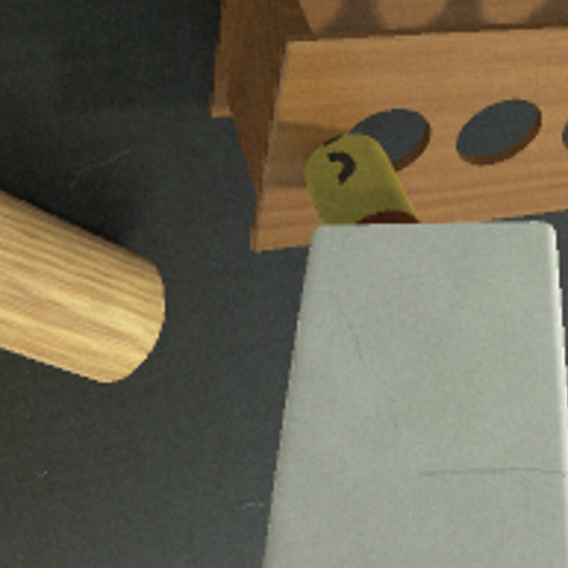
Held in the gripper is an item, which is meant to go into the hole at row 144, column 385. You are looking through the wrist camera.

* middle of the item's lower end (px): (344, 166)
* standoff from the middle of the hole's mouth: 1.0 mm
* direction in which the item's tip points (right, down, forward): [-0.37, -0.60, 0.71]
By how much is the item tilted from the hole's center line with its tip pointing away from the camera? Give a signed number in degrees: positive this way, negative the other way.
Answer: +10
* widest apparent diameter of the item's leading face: 81 px
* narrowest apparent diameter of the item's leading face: 61 px
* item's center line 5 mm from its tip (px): (355, 191)
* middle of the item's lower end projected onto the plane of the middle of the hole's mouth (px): (342, 161)
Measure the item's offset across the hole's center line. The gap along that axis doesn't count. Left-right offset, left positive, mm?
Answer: 5.7 mm
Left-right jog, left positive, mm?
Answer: -5.7 mm
